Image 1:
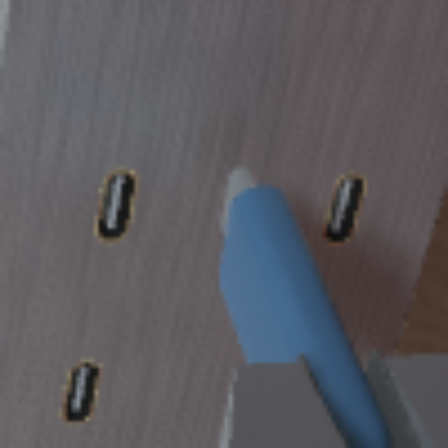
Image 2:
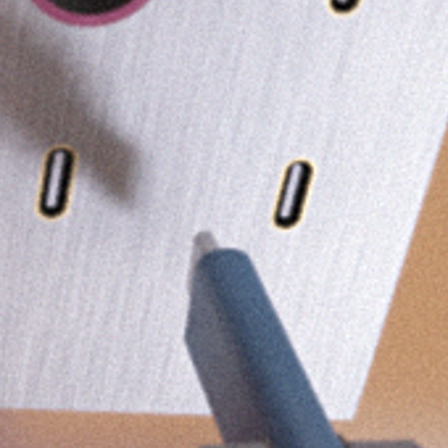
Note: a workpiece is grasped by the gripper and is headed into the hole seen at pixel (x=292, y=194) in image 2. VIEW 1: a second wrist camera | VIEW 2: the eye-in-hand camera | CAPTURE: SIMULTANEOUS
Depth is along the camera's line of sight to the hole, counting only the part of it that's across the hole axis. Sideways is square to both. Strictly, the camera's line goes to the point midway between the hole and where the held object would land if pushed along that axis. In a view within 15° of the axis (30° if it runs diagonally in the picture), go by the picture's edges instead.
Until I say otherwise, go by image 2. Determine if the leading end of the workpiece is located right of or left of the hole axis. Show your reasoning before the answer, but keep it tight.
Tip at [199, 261], hole at [292, 194]
Gap along the axis ≈ 6.1 mm
Pushed straight in, it lands at [187, 230]
Its miss has a component of 110.7 px left
Scale that way ≈ 9.21 px/mm
Offset = 110.7 / 9.21 = 12.0 mm
Final answer: left

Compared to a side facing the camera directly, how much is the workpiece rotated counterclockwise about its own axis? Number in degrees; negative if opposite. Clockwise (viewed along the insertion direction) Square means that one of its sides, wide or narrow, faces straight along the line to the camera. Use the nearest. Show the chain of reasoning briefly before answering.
Across its tip, its midline runs from [188, 261] to [211, 261]
Square to the camera, that would run from [189, 265] to [210, 257]
So it's rolled about 26° clockwise
Final answer: -26

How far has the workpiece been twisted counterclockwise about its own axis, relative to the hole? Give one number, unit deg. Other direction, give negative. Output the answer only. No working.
3
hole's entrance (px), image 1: [116, 206]
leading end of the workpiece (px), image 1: [235, 199]
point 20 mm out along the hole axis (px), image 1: [155, 320]
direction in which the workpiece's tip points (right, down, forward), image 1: [-0.08, -0.51, 0.85]
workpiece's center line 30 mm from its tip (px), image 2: [279, 445]
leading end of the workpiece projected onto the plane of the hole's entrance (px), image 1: [221, 167]
